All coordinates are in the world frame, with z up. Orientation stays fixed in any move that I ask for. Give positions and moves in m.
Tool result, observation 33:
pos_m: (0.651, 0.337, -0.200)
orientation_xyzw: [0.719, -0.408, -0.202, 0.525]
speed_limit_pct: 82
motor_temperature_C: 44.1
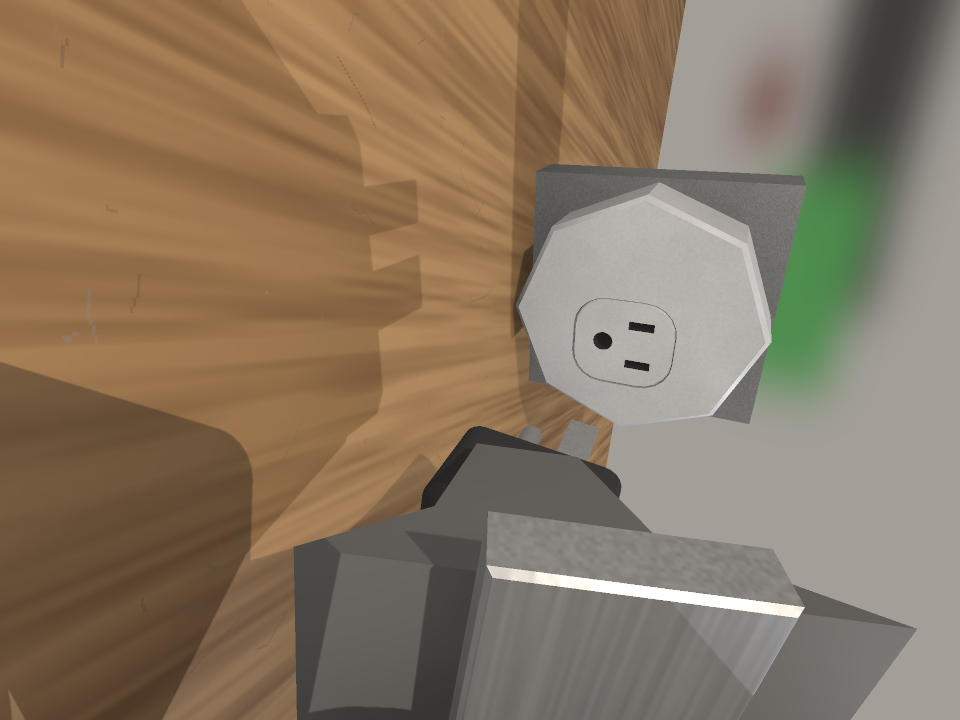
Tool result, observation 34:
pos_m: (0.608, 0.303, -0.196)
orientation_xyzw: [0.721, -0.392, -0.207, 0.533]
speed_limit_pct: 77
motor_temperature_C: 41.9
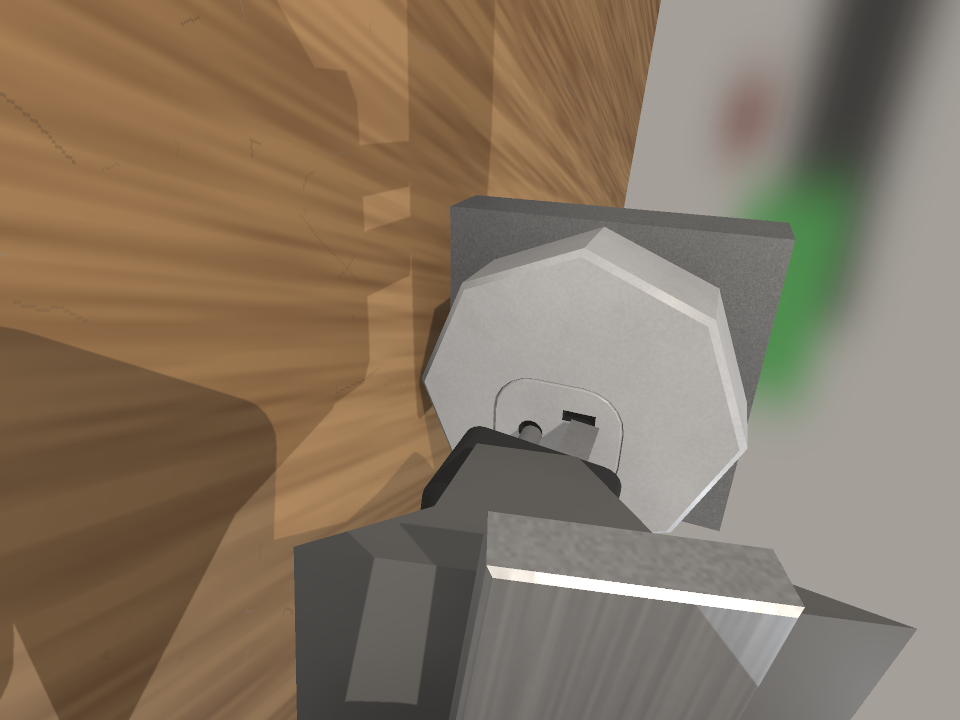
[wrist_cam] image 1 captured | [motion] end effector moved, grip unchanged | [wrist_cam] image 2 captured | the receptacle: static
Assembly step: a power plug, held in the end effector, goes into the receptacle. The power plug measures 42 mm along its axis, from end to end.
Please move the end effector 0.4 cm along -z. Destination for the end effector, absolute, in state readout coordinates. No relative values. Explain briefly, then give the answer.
Now at (0.608, 0.303, -0.196)
Move by (0.000, 0.000, -0.004)
x: 0.608 + 0.000 = 0.608
y: 0.303 + 0.000 = 0.303
z: -0.196 - 0.004 = -0.200
Answer: (0.608, 0.303, -0.200)

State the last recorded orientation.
[0.721, -0.392, -0.207, 0.533]
